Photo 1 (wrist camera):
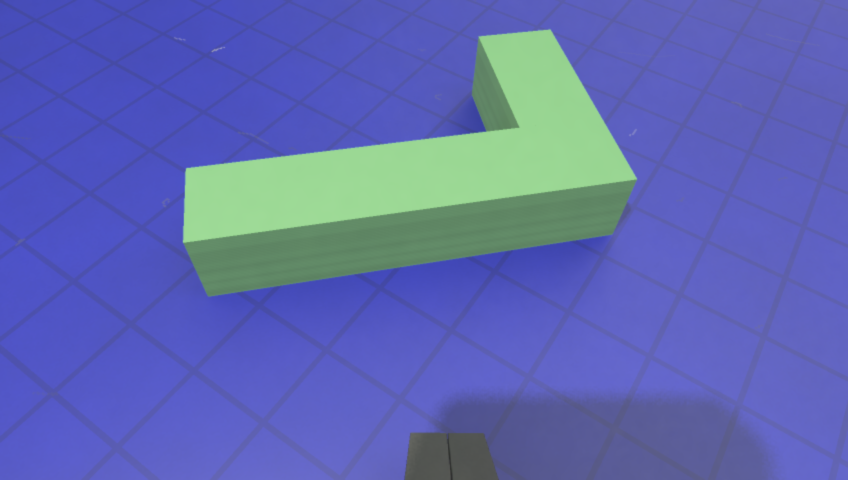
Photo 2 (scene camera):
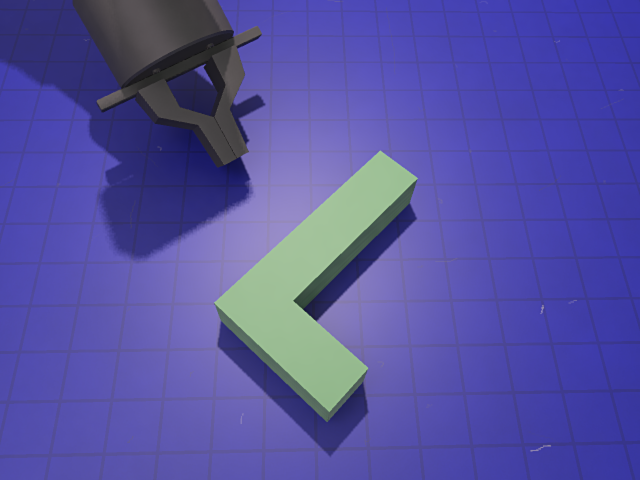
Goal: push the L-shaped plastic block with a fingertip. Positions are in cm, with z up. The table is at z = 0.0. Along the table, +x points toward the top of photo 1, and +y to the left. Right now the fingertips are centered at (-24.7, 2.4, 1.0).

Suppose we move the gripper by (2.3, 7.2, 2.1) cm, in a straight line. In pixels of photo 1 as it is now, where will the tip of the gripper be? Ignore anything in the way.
(131, 339)

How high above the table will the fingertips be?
3.1 cm

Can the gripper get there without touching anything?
Yes.

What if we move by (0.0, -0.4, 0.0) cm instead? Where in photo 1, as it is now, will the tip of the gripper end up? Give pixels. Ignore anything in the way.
(463, 473)

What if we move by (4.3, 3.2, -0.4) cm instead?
(329, 320)

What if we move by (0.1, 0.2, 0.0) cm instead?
(438, 469)
